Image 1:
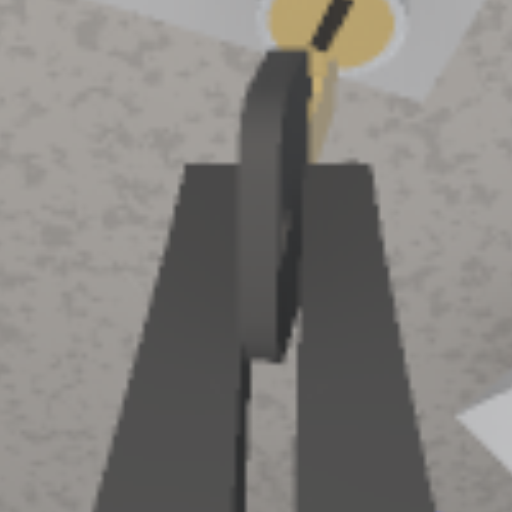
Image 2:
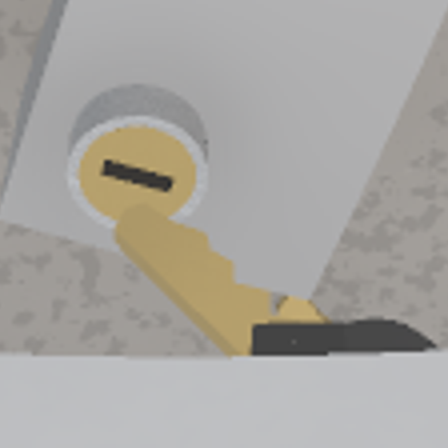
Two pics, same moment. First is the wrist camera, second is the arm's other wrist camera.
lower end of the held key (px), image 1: [327, 70]
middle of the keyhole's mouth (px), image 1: [331, 23]
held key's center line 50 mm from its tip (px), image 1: [268, 221]
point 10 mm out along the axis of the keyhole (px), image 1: [326, 82]
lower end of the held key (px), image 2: [135, 212]
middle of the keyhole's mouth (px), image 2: [137, 176]
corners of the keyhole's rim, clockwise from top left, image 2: [105, 158], [174, 178], [168, 193], [99, 174]
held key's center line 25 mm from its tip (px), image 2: [246, 316]
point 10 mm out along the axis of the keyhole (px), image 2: [135, 222]
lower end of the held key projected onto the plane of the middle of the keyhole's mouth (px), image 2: [137, 176]
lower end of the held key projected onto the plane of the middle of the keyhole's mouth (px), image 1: [331, 23]

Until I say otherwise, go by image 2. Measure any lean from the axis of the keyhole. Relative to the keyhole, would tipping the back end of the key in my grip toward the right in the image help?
No

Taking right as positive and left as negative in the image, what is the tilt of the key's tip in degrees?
-29°

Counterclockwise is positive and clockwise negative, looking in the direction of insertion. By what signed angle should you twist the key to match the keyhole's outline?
-22°

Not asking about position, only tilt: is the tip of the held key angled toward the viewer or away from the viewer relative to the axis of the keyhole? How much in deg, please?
away, 6°

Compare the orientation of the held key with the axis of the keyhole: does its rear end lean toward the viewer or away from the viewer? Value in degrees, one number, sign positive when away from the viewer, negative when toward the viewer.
-6

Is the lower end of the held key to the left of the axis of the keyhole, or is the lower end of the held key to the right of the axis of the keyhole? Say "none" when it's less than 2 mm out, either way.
none

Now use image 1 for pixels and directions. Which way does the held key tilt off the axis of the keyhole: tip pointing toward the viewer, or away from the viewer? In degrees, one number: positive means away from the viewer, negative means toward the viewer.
29

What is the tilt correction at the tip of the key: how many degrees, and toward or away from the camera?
29° toward the camera
